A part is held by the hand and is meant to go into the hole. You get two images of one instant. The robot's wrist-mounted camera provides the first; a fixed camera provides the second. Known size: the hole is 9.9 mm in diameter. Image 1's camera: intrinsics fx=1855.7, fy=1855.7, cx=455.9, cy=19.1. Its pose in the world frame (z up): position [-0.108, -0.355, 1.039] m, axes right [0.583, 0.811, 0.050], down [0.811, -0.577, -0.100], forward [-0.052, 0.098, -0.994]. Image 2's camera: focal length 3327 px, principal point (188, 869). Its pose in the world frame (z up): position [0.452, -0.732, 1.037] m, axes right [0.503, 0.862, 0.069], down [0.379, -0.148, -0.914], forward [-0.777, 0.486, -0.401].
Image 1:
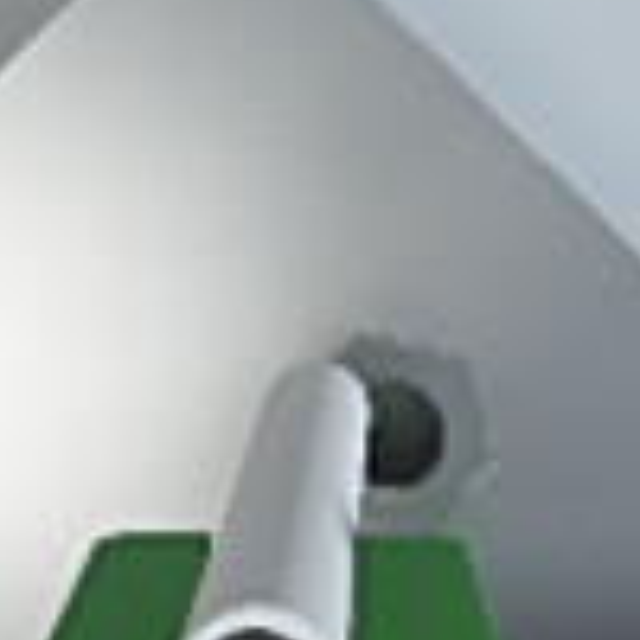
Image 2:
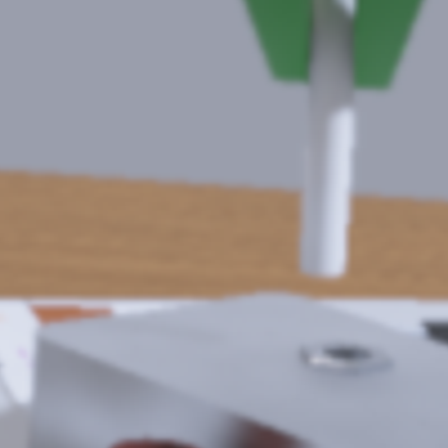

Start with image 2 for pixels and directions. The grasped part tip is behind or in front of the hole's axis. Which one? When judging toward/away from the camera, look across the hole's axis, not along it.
behind
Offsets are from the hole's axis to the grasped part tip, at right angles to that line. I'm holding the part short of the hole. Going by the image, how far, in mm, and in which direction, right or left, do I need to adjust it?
7 mm, right
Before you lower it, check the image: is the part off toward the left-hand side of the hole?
Yes
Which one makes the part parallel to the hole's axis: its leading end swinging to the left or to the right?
left
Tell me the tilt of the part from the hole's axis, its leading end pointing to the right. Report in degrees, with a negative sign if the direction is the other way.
2
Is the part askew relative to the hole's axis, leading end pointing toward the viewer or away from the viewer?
away
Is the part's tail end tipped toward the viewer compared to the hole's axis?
yes
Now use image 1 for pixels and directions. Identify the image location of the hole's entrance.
(392, 436)
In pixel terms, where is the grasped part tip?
(314, 412)
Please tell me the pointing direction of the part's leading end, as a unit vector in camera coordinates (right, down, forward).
[-0.02, -0.03, 1.00]
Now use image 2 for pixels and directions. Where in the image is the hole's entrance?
(346, 353)
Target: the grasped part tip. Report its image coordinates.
(321, 268)
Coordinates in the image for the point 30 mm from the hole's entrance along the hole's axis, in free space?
(360, 204)
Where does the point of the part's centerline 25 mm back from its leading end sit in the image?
(328, 147)
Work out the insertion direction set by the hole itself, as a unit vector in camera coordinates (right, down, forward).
[-0.07, 0.91, 0.40]
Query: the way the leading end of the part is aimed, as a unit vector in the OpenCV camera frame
[-0.03, 0.86, 0.51]
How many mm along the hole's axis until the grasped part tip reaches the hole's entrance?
16 mm
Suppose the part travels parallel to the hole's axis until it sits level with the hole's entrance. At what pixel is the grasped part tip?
(314, 344)
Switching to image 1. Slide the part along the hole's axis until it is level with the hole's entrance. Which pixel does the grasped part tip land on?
(319, 393)
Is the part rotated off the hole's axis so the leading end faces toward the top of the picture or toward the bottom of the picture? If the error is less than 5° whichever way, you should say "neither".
up
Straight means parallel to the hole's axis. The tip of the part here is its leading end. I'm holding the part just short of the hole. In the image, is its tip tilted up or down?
Up
